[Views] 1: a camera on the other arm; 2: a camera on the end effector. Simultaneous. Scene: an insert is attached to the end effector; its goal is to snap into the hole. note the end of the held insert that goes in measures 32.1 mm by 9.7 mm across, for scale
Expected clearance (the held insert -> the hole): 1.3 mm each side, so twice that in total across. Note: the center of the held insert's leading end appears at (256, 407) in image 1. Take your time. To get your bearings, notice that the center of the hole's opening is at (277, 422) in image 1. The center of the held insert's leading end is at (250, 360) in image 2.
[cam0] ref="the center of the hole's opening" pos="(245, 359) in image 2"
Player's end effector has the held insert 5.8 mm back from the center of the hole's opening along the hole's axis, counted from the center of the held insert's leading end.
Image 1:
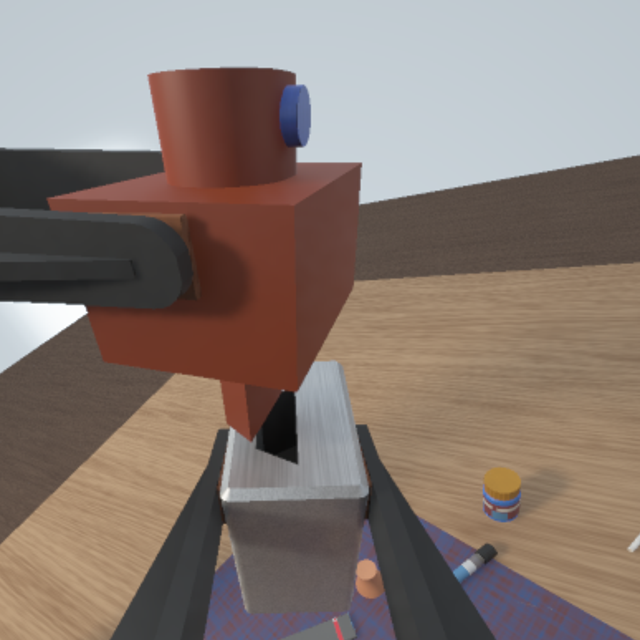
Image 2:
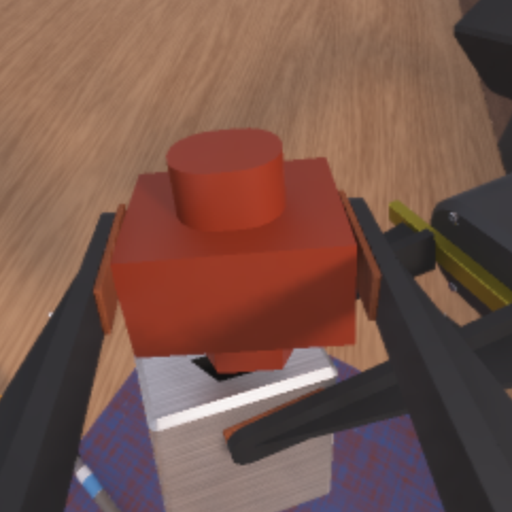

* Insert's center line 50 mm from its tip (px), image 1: (239, 230)
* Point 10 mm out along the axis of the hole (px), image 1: (275, 396)
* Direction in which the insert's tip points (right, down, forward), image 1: [0.03, 0.80, 0.60]
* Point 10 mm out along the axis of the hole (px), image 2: (244, 337)
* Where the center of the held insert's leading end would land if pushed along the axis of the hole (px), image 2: (250, 372)
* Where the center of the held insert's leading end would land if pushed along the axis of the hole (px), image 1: (257, 422)
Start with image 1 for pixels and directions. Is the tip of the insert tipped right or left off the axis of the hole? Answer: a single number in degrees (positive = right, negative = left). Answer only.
0
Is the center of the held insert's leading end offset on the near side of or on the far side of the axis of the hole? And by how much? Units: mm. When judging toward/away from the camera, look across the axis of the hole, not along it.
Far side, 0.7 mm
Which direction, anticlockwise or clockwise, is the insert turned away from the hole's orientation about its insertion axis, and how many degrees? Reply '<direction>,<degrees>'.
clockwise,19
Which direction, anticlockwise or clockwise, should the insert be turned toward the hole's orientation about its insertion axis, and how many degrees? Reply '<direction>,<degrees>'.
anticlockwise,19
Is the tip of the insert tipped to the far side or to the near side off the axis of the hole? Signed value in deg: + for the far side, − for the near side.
-3
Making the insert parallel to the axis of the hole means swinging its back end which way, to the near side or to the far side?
Near side
